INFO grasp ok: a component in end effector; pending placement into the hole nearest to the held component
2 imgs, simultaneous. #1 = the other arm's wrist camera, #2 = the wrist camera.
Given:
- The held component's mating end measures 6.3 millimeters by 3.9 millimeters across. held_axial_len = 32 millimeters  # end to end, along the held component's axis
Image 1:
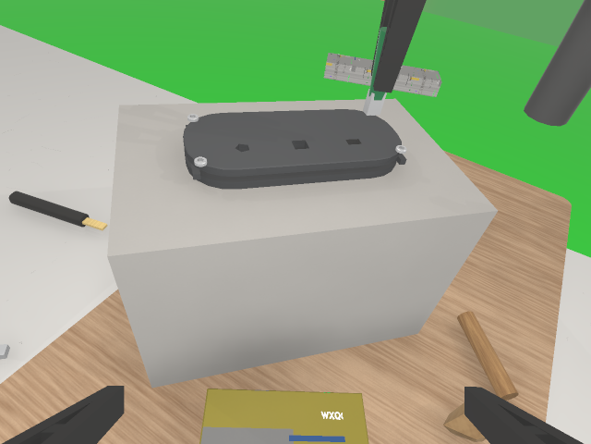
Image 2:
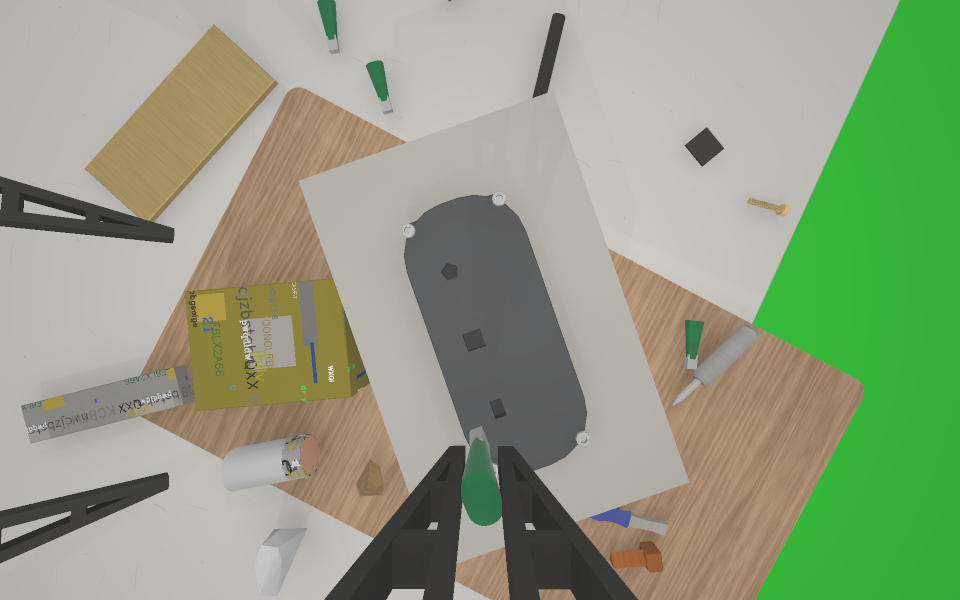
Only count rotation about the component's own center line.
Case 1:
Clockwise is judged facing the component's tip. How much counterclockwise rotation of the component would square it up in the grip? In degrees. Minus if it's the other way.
22
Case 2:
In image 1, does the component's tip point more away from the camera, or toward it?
away
